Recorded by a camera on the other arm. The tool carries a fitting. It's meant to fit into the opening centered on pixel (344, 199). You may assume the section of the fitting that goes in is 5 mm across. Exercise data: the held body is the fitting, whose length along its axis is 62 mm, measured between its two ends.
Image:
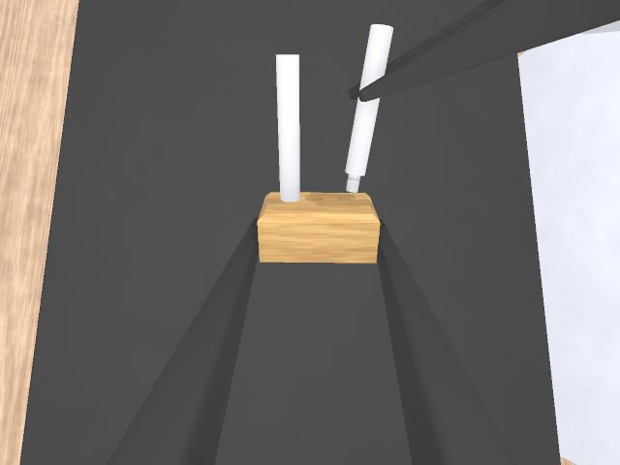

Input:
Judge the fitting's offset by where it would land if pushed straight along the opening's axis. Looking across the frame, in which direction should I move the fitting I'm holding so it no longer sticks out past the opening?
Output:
To the left.
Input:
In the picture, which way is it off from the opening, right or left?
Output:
right
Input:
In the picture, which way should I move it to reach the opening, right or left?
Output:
left
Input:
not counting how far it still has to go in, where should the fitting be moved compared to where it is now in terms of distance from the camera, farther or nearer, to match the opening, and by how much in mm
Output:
nearer, 3 mm
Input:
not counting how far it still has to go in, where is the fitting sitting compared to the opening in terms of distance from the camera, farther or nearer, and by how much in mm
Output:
farther, 3 mm
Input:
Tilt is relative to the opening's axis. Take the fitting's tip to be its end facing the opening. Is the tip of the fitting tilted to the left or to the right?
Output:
The tip is tilted to the left.
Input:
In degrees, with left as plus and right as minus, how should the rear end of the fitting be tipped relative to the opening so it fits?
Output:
+7°
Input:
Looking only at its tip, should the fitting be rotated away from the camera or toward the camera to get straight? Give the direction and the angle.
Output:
Away from the camera, 6°
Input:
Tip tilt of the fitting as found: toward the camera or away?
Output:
As found, the tip is tilted 6° toward the camera.
